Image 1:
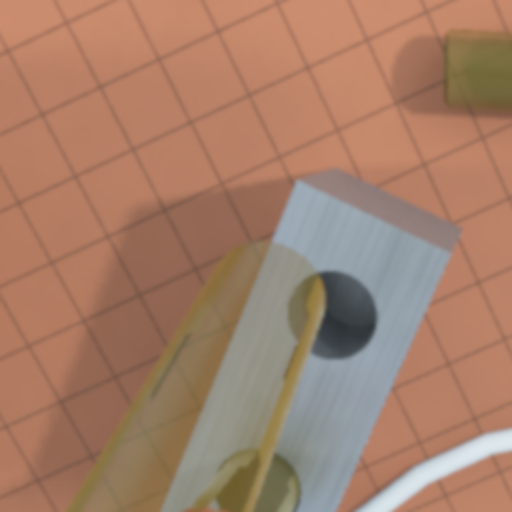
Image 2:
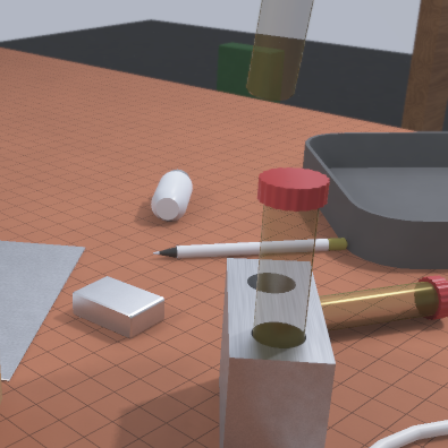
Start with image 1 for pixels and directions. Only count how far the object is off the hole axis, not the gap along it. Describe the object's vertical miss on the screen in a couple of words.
Too far up
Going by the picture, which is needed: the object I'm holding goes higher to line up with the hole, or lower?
lower
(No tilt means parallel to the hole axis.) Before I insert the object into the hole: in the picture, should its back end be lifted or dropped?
Lifted
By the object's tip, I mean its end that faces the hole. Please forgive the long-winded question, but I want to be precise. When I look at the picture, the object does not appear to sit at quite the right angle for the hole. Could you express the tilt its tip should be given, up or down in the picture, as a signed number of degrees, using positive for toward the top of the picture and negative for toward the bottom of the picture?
-11°
